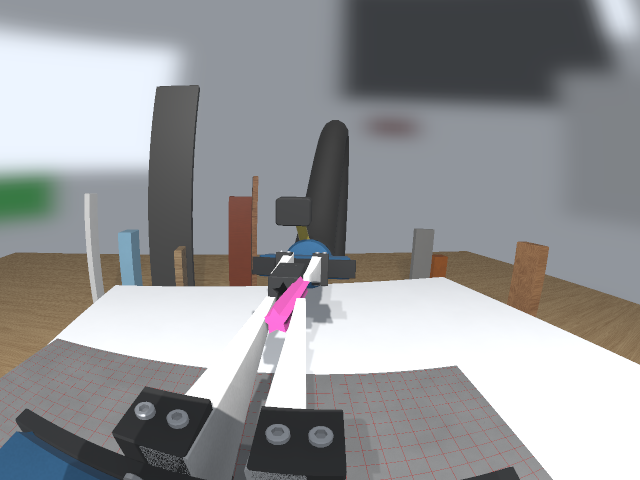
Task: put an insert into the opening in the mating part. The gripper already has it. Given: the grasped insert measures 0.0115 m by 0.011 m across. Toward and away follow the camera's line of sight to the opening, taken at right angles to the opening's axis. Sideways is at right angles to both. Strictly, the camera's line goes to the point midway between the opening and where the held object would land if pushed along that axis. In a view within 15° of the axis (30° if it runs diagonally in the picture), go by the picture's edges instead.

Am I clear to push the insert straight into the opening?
No. Tilt the insert's rear end 4° right and 4° to the far side, pivoting on its tip. Twist it 8° clockwise, as seen from its rear end. Move the insert 8.9 mm left and 10.6 mm to the far side. Then guide it straight in.

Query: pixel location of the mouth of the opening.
x=283, y=292

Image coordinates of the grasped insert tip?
x=301, y=285

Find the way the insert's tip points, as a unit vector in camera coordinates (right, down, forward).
[0.08, -0.05, 1.00]

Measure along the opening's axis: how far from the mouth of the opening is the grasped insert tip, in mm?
0.8 mm

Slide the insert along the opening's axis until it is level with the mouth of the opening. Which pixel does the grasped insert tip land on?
x=301, y=284

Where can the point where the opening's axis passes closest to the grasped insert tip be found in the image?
x=283, y=293
